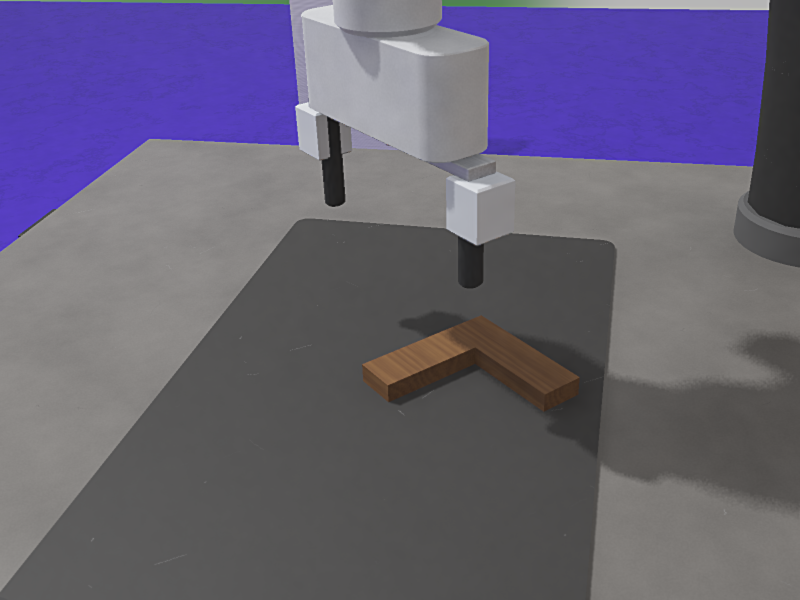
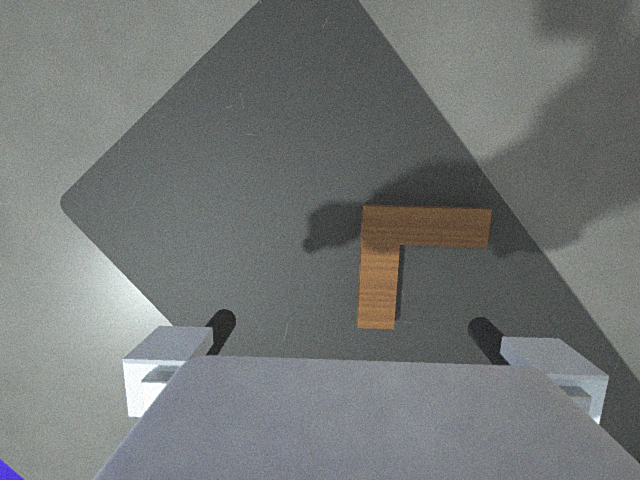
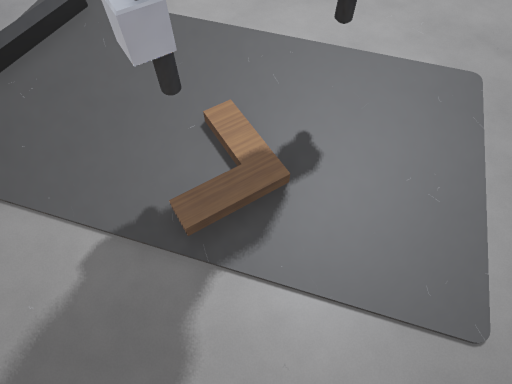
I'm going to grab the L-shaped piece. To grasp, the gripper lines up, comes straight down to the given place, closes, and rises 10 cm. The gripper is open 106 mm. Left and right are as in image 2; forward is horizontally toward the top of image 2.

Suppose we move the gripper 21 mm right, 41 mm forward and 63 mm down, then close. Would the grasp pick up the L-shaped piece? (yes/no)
no

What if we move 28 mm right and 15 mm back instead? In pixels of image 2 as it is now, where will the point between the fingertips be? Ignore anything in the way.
[409, 353]

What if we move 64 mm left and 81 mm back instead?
[223, 466]

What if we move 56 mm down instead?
[346, 283]

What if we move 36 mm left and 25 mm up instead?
[261, 349]

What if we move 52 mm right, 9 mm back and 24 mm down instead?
[445, 321]

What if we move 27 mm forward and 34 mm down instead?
[348, 250]

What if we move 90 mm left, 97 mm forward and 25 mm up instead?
[97, 87]

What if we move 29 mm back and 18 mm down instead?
[348, 360]
